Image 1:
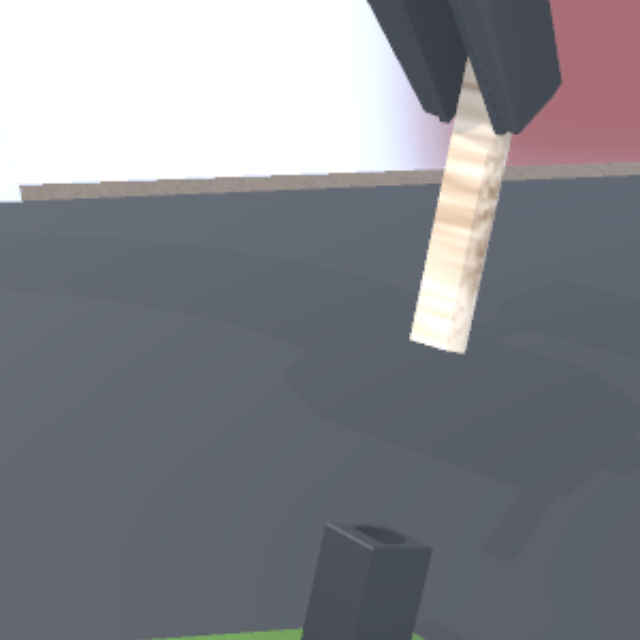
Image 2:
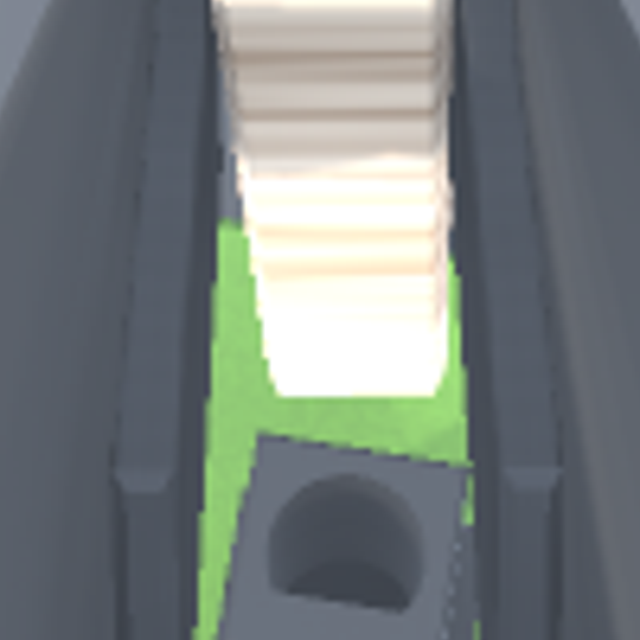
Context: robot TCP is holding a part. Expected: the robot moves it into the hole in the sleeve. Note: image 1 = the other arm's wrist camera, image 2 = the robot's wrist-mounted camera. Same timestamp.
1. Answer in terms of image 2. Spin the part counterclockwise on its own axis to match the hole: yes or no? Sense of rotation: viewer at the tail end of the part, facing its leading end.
no
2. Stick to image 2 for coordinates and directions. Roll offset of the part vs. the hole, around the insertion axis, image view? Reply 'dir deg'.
ccw 9.8
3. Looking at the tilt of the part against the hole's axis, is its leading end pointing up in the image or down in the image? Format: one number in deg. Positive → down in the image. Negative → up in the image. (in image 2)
0.2
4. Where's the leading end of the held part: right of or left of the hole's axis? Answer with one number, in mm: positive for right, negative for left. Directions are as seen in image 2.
1
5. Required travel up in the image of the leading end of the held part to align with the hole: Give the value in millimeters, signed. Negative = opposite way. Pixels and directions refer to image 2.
-3
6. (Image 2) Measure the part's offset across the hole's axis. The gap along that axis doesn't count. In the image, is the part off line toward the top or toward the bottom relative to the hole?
Toward the top
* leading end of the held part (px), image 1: [437, 346]
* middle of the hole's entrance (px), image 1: [379, 535]
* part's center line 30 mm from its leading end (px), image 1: [474, 171]
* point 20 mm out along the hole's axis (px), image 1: [404, 426]
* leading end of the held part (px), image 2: [357, 343]
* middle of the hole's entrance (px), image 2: [346, 555]
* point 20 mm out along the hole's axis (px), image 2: [346, 475]
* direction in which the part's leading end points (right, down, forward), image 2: [0.02, 0.49, 0.87]
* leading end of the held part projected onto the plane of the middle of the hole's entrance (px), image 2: [355, 500]
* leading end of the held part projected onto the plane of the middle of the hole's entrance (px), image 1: [394, 535]
